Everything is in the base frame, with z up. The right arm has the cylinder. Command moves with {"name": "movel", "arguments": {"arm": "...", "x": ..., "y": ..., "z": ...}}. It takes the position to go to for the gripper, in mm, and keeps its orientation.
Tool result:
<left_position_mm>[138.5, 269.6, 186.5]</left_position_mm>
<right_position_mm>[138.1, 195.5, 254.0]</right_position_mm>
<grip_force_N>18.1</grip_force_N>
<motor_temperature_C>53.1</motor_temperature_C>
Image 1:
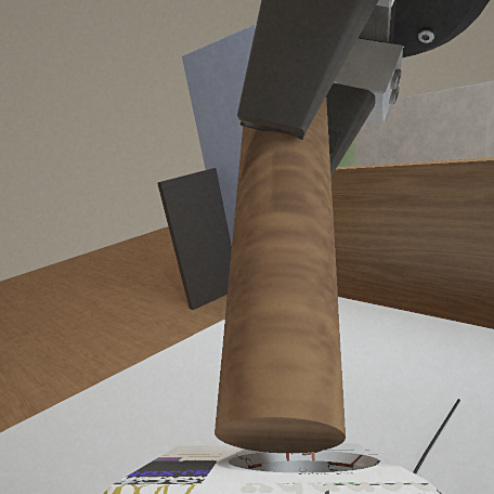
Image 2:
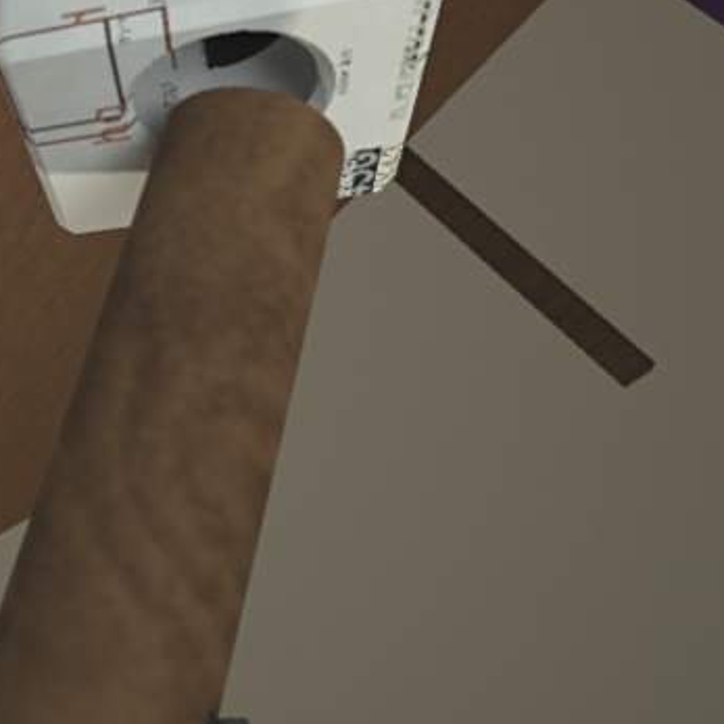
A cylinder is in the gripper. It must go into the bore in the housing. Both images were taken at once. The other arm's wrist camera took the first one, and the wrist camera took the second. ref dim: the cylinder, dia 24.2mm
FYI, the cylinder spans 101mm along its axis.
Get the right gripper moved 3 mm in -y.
{"name": "movel", "arguments": {"arm": "right", "x": 138.1, "y": 192.5, "z": 254.0}}
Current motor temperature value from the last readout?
53.1 C
